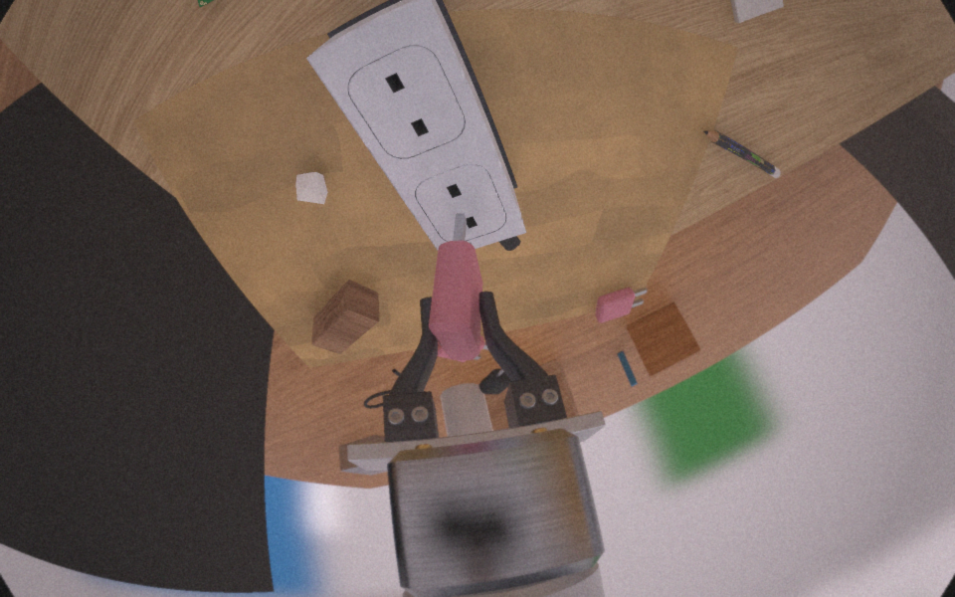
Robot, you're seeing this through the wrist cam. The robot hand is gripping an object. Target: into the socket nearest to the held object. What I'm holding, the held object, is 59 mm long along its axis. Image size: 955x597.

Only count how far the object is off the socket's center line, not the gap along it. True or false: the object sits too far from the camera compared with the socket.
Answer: True

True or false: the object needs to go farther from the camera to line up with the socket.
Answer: False

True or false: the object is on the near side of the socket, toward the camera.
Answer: False

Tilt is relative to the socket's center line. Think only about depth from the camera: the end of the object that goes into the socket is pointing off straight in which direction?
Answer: Toward the camera

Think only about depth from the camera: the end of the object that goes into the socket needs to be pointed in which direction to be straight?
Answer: Away from the camera

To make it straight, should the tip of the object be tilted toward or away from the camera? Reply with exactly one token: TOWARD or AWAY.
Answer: AWAY

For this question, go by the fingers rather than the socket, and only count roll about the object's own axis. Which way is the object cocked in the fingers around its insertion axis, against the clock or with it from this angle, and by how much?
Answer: Against the clock, 11°

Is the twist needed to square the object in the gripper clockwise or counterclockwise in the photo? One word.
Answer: clockwise

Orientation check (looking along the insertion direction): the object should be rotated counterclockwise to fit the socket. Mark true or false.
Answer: True

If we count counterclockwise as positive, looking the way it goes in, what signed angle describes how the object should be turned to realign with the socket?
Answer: 12°

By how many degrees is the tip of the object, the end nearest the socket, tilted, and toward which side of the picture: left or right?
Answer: 9° to the right

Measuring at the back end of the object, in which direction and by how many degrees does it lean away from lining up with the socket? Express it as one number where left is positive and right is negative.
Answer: +9°

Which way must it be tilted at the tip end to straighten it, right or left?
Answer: left
